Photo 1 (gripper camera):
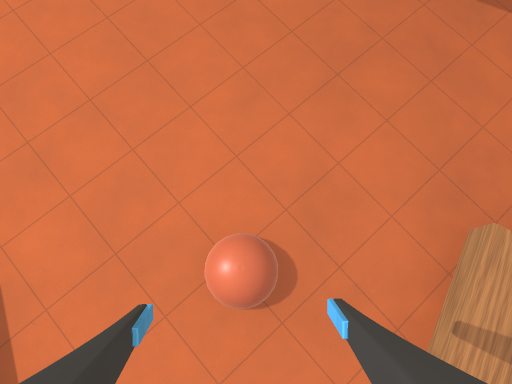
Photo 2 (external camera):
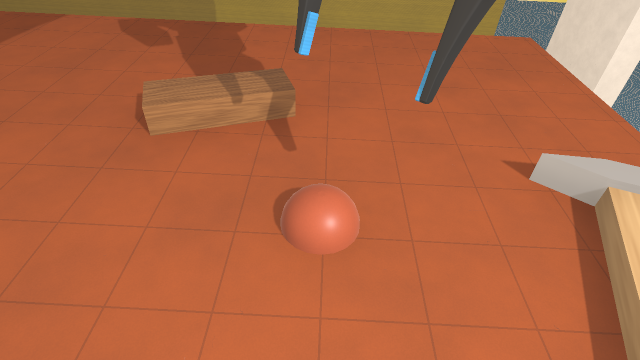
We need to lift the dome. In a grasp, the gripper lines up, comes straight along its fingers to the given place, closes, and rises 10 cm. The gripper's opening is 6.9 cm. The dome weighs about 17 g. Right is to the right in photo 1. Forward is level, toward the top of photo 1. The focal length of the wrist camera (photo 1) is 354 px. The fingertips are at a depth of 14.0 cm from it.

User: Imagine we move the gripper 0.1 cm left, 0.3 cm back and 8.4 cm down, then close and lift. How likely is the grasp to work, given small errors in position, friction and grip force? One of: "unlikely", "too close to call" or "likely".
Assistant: unlikely
